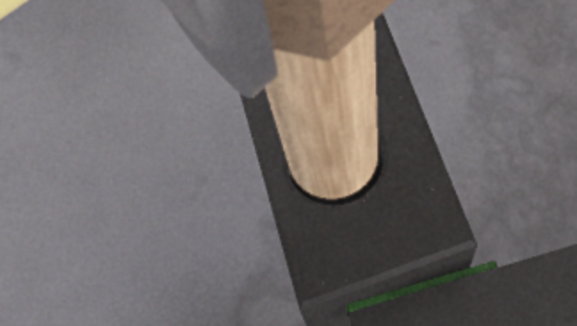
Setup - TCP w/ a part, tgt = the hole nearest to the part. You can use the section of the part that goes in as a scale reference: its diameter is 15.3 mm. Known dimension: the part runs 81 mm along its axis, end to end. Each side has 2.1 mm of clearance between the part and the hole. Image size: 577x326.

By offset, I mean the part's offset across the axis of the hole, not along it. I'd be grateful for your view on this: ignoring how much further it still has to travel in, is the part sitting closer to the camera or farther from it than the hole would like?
closer
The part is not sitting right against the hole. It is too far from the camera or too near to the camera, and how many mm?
Too near to the camera, by 8.3 mm.
